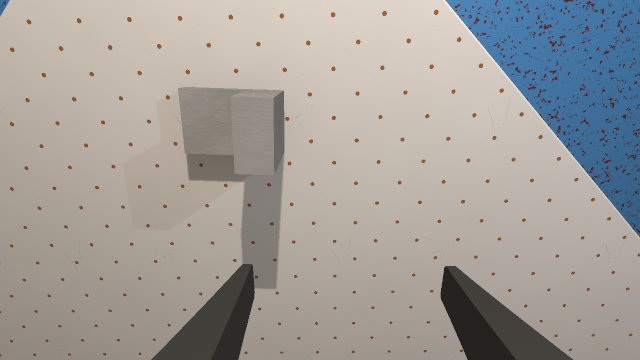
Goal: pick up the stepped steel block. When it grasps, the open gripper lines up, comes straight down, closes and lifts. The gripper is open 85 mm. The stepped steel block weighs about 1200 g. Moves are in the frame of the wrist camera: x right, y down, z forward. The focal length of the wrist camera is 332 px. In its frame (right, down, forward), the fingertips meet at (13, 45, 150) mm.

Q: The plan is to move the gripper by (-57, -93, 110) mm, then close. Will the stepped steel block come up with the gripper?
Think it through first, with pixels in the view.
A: Open fingertips: (208, 119) and (317, 119)
Their height above the table: 31 mm
Way in: clear.
The fingers overlap it by 35 mm from their tips.
Width at the pads: 28 mm
Once gripped, the pads press on it head-on.
Weight: about 1200 g
Center of mass: (246, 126), 15 mm horizontally from the middle of where it's gripped
The pads can hold that.
Answer: Yes
